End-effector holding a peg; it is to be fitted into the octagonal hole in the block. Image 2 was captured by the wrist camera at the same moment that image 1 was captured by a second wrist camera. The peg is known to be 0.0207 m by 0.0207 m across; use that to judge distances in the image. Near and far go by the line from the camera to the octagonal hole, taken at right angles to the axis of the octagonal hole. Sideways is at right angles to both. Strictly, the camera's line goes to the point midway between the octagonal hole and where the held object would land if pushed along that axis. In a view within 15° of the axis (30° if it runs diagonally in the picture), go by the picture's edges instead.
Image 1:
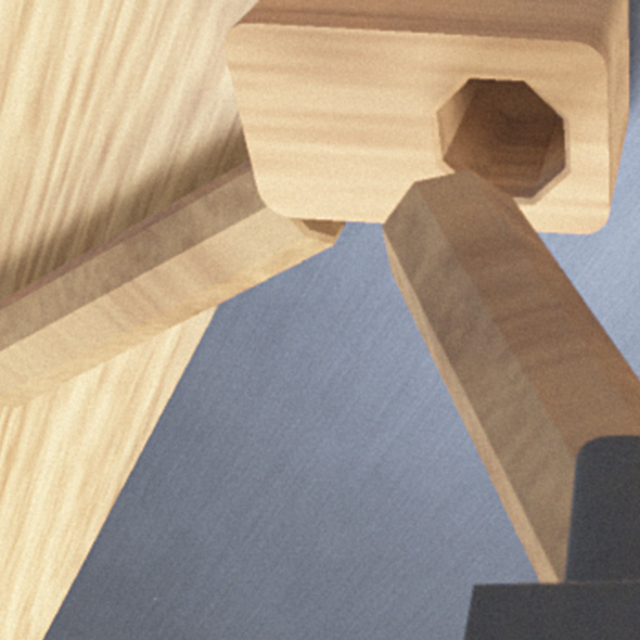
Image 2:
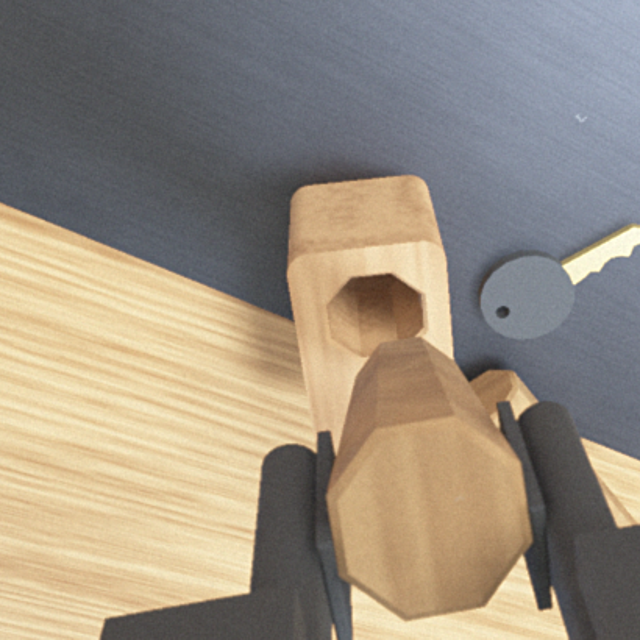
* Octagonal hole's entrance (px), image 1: (501,142)
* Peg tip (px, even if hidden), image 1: (450,232)
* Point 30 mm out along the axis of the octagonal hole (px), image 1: (465,233)
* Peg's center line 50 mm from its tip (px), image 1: (557,415)
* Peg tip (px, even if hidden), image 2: (407,387)
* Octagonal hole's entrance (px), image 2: (376,318)
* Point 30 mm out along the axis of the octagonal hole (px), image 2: (384,396)
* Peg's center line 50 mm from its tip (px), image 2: (415,432)
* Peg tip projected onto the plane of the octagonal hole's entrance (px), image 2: (399,332)
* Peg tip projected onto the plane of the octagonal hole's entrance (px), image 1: (477,168)

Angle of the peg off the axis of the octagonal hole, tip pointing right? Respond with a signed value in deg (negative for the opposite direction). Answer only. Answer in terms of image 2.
0.4

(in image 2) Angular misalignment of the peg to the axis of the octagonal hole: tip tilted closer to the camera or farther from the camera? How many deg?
Farther, 27.8°

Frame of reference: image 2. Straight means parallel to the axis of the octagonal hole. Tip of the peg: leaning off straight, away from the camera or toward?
Away

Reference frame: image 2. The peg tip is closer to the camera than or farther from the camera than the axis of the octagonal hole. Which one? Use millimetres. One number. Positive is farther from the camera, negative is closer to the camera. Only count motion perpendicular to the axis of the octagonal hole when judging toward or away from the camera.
4.6

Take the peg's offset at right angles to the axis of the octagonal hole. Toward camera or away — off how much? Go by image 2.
4.6 mm away from the camera.
